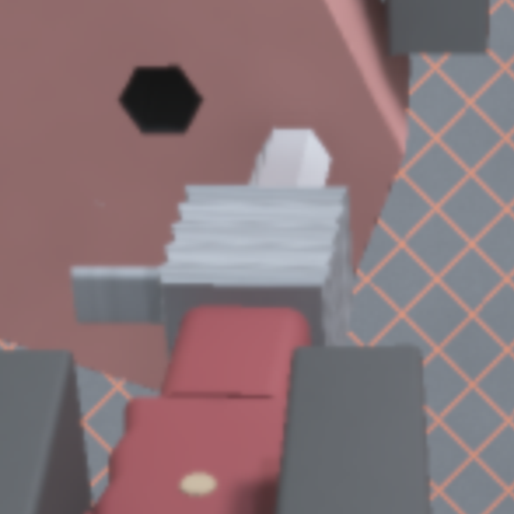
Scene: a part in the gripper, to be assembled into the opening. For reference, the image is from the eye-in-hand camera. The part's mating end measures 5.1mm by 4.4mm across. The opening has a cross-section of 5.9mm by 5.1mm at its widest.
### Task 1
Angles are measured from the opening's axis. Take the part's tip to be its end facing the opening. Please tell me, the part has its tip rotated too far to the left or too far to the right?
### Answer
Too far to the right.
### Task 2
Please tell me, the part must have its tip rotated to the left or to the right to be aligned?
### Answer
To the left.
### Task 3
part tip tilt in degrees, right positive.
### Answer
3.0
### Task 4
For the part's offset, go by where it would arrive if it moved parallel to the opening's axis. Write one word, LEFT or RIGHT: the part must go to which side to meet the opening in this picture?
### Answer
LEFT
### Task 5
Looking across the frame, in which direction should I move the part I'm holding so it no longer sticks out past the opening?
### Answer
To the left.
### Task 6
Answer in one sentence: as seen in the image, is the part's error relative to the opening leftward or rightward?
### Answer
Its error is rightward.
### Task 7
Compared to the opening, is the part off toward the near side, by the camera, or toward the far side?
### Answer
Toward the far side, 1.8 mm.
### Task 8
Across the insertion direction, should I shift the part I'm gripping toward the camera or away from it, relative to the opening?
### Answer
I should shift it toward the camera.
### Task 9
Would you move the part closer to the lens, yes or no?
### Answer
Yes
